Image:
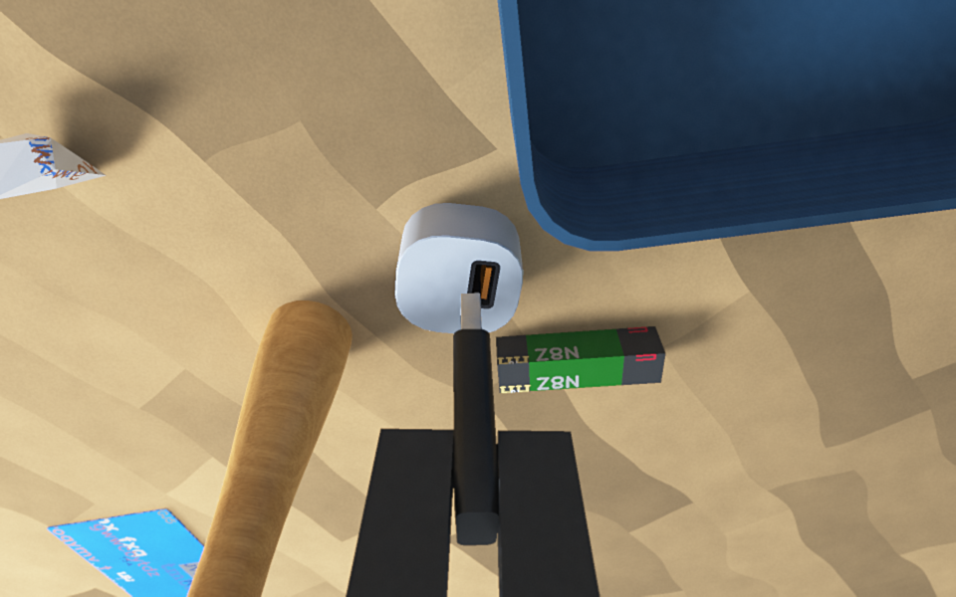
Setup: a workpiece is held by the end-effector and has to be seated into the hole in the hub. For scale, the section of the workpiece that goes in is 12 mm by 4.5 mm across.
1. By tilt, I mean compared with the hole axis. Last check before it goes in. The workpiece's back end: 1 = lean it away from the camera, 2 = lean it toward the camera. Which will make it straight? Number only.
2
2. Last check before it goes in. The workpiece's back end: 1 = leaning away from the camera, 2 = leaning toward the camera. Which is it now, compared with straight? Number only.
1
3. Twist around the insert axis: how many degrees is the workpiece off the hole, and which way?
6°, counterclockwise
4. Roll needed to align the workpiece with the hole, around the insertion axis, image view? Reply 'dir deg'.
cw 6
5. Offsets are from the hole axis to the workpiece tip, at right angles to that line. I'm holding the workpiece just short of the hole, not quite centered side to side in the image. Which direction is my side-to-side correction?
Rightward.
